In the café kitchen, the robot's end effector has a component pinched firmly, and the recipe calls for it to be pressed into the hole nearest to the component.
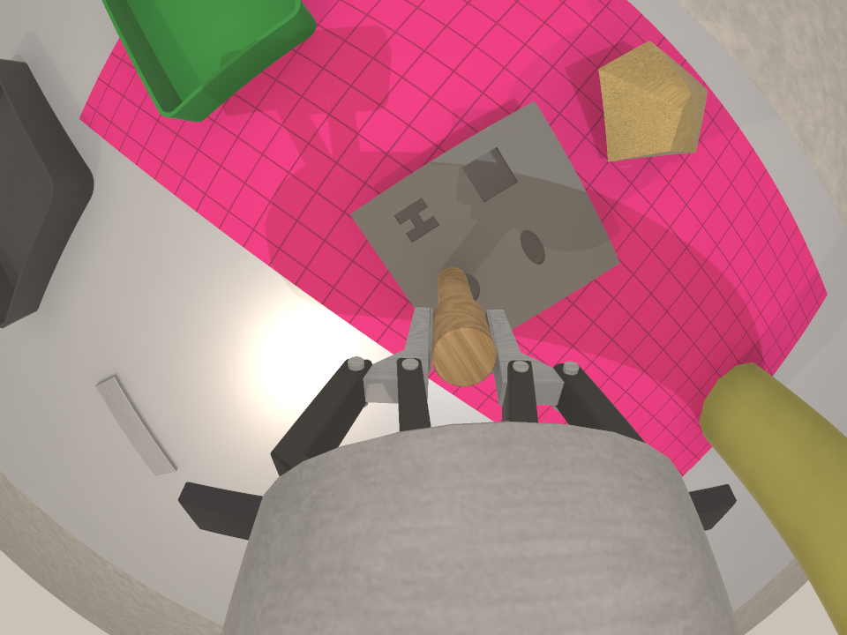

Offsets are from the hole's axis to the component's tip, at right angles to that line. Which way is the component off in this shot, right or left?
It's off to the left.
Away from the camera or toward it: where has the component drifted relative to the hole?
Toward it
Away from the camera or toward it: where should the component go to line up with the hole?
Away from it
